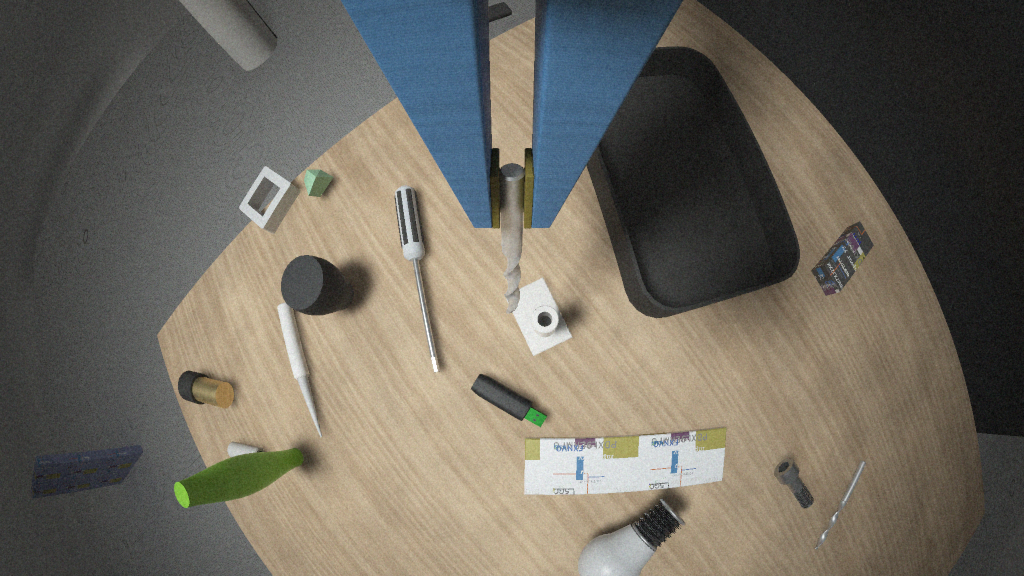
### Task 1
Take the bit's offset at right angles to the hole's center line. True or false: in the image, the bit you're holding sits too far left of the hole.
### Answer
True
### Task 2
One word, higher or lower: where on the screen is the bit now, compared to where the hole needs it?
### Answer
higher
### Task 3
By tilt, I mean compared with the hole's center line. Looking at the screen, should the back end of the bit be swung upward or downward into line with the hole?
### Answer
downward
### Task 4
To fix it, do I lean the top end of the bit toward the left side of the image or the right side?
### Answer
Left side
